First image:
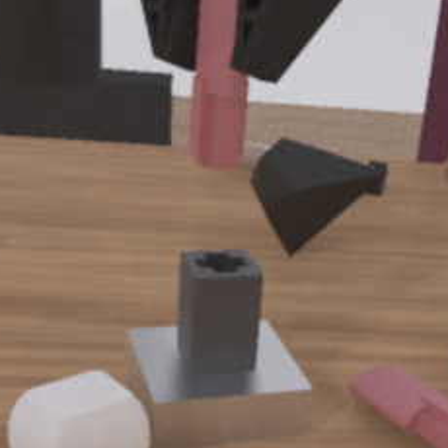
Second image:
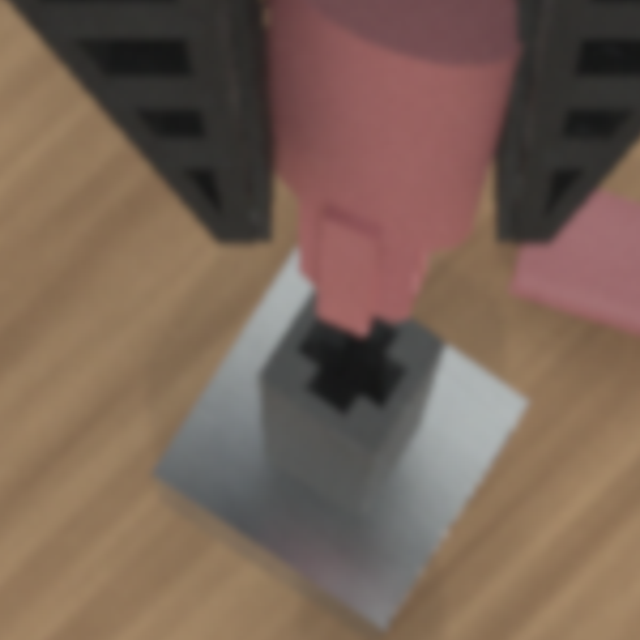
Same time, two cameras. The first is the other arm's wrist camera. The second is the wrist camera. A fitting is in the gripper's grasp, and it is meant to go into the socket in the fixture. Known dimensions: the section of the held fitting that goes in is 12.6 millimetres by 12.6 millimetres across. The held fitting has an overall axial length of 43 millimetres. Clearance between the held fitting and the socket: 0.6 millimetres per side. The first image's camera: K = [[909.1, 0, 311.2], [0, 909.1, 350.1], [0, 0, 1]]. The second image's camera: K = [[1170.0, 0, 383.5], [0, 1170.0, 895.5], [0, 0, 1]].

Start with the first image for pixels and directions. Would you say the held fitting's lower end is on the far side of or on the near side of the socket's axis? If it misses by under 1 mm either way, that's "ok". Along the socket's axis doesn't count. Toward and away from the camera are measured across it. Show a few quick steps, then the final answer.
The first image: lower end at (214, 164), socket at (221, 262)
The second image: lower end at (360, 289), socket at (352, 359)
Let g be the gap along the axis, d the offset away from the first image's camera, and s the offset to the right in the first image
s ≈ -3.0 mm
In the first image it looks 24.5 mm out along the axis: 0.93 g + 0.37 d = 24.5
In the second image it looks -0.2 mm across the axis (right is positive): -0.76 d + 0.65 s = -0.2
Solving: g = 27.3 mm, d = -2.3 mm
Final answer: Near side

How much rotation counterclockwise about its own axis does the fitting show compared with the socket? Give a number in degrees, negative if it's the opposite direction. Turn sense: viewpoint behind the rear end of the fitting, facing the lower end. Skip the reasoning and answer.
11

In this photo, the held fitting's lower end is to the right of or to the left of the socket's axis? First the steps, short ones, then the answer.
Lower end at (214, 164), socket at (221, 262)
Gap along the axis ≈ 27.4 mm
Pushed straight in, it lands at (209, 264)
Its miss has a component of 11.1 px left
Scale that way ≈ 3.74 px/mm
Offset = 11.1 / 3.74 = 3.0 mm
Final answer: Left

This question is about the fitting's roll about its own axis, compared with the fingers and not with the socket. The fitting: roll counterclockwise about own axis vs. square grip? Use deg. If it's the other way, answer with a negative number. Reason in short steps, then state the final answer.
Across its lower end, its midline runs from (198, 165) to (231, 164)
Square in the fingers, that would run from (202, 167) to (227, 162)
So it's rolled about 21° clockwise
Final answer: -21

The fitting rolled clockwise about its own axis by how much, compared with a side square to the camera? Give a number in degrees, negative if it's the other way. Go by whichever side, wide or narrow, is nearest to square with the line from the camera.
-27

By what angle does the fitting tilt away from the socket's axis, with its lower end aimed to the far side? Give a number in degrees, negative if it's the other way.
-2
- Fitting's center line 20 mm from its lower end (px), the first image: (220, 84)
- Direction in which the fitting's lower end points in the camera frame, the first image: [-0.12, 0.90, 0.42]
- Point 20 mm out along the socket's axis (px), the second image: (362, 287)
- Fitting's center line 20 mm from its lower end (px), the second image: (373, 177)
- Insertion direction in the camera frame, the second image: [-0.08, -0.03, 1.00]
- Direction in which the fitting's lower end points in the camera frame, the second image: [-0.08, 0.00, 1.00]
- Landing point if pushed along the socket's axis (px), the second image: (347, 387)
